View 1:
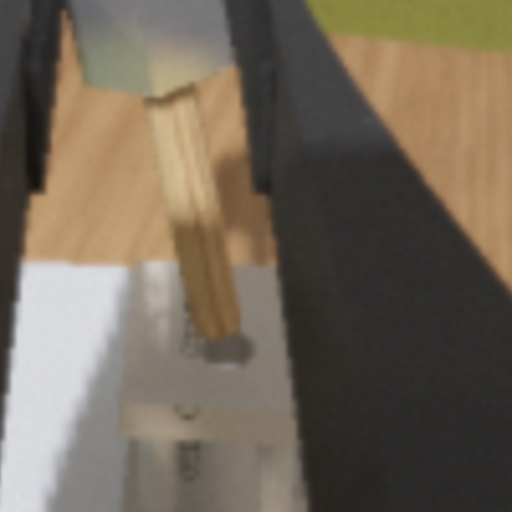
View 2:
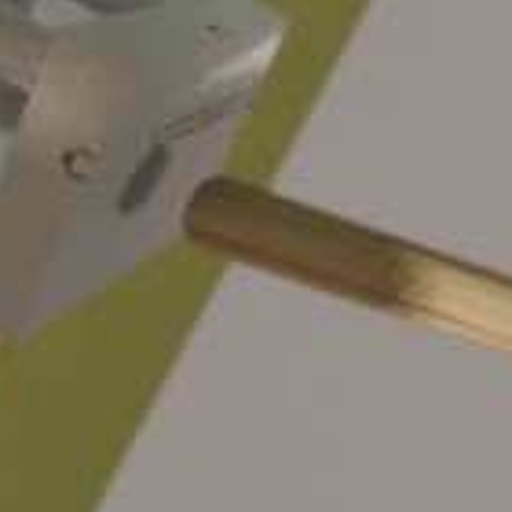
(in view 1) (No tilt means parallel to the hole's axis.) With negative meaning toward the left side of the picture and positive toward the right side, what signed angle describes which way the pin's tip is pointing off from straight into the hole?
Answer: +11°
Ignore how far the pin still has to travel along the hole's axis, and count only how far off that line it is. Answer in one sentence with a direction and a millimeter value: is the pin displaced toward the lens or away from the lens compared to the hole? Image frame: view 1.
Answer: It is displaced 3 mm toward the lens.
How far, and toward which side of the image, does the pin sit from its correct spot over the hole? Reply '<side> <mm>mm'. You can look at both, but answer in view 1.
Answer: left 1mm
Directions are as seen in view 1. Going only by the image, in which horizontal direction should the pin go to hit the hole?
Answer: Rightward
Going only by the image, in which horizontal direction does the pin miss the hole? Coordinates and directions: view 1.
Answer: Leftward
